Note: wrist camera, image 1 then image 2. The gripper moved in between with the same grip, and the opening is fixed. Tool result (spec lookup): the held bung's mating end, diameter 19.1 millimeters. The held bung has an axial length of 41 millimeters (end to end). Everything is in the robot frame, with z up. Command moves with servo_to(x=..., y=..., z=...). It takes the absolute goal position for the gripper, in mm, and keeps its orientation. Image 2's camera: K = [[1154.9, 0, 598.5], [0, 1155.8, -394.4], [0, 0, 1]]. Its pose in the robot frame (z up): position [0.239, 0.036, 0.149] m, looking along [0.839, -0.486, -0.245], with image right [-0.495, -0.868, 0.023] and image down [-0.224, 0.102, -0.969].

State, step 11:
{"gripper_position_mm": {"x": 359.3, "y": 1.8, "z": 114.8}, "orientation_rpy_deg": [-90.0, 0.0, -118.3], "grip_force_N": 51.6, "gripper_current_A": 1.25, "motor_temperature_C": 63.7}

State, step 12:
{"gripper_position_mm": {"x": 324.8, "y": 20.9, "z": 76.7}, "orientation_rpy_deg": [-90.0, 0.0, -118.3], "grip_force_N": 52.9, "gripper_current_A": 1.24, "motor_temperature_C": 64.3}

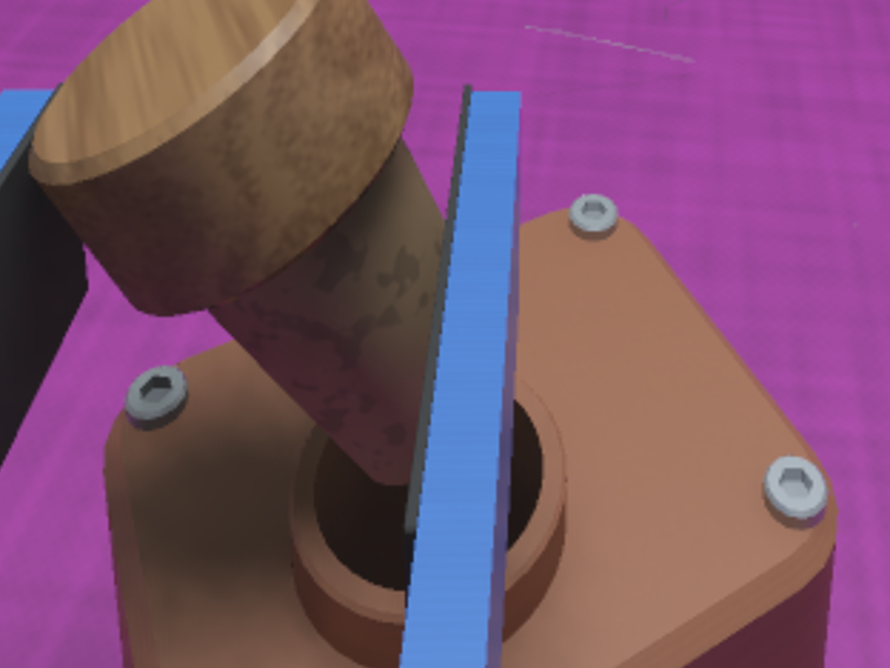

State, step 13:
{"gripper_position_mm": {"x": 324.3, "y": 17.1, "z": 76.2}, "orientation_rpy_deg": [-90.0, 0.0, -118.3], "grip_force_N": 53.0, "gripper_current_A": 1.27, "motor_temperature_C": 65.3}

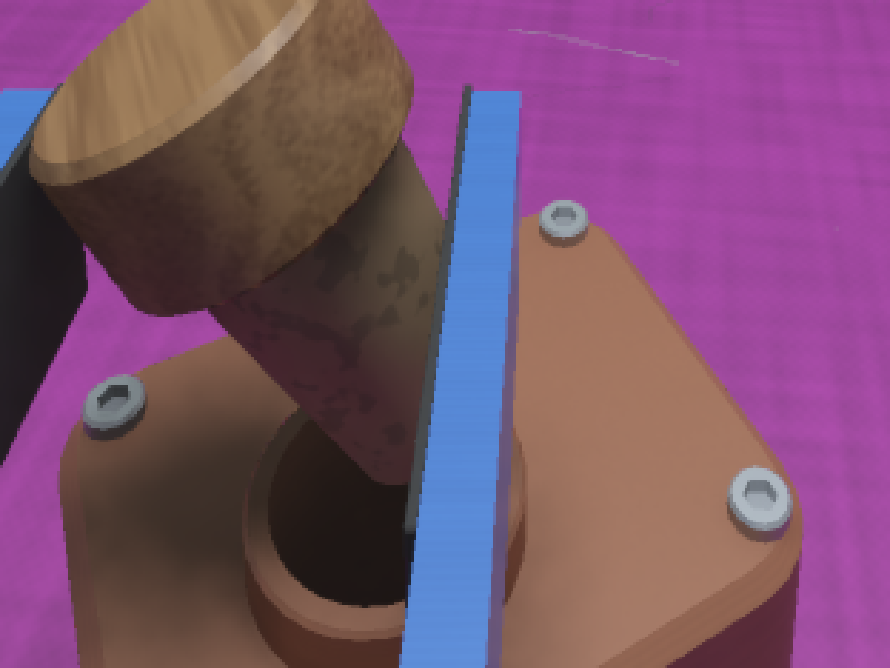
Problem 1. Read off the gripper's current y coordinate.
17.1 mm
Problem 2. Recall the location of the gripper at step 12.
{"x": 324.8, "y": 20.9, "z": 76.7}
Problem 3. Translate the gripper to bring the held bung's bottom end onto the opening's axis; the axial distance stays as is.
servo_to(x=322.7, y=21.9, z=76.2)
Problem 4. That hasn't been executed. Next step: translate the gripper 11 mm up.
servo_to(x=324.3, y=17.1, z=87.2)
